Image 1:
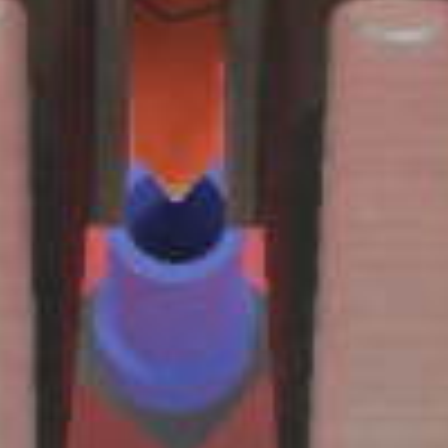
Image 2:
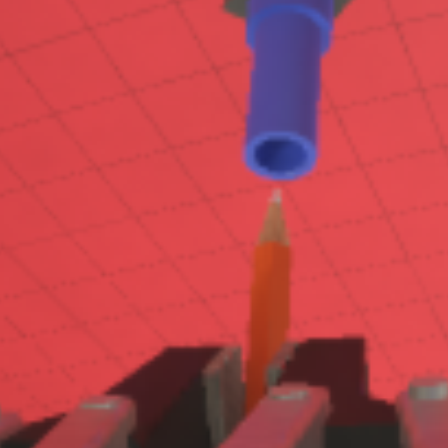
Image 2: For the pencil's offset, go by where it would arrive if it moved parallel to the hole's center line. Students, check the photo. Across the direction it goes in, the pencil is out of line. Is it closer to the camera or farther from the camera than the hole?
Closer
